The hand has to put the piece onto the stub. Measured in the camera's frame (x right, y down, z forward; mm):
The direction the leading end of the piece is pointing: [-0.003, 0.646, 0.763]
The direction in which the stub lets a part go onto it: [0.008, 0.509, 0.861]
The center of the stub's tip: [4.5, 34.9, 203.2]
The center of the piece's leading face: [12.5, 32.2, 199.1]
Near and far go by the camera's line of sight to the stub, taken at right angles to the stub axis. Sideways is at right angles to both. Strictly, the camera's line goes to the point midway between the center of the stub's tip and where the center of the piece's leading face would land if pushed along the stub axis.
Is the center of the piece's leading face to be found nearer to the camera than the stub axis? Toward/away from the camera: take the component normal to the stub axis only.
No
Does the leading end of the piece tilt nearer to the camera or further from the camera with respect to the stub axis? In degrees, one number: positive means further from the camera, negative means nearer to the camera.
-10
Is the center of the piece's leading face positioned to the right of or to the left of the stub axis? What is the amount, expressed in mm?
Right, 8.0 mm
